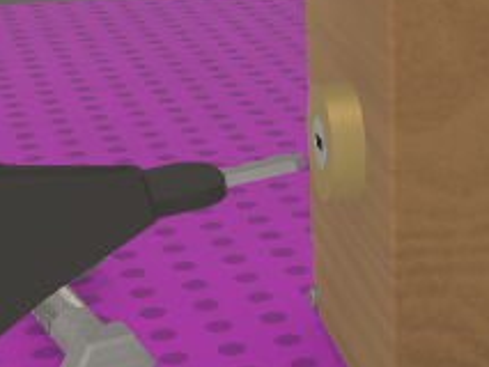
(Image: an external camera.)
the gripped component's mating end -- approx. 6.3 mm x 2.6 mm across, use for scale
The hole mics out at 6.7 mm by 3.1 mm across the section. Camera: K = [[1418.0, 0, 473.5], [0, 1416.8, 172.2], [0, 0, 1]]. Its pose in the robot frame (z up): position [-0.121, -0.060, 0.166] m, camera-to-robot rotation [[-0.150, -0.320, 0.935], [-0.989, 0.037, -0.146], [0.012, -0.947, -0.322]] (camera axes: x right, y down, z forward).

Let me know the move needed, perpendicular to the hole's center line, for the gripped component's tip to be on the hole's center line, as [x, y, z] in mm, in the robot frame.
[8.3, 1.5, 0.6]
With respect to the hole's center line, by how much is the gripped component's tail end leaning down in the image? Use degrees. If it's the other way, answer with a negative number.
+7
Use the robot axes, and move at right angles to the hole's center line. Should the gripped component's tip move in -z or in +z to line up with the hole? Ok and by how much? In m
+z, 0.001 m
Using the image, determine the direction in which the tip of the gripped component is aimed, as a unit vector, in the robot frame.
[0.31, -0.95, 0.09]
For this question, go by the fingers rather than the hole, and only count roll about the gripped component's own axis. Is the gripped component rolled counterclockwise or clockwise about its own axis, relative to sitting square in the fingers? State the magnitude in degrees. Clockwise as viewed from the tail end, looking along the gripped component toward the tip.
Hard to tell from this view: probably between 43° clockwise and 5° clockwise. I'd look again from closer, or from another side.
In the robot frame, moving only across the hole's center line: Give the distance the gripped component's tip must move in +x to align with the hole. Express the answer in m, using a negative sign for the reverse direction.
+0.008
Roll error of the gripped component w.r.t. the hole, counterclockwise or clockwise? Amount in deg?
Hard to tell from this view: probably between 20° clockwise and 18° counterclockwise. A closer look or another angle would help.
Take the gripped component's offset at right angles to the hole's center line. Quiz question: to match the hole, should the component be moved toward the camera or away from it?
Away from it
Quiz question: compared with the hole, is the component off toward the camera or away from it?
Toward it
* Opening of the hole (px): (319, 142)
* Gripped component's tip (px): (303, 158)
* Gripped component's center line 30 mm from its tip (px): (172, 188)
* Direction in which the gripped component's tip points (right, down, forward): [0.89, -0.22, 0.40]
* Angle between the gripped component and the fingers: 11°
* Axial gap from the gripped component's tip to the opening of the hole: 0.006 m
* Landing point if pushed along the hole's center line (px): (328, 156)
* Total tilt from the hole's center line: 10°
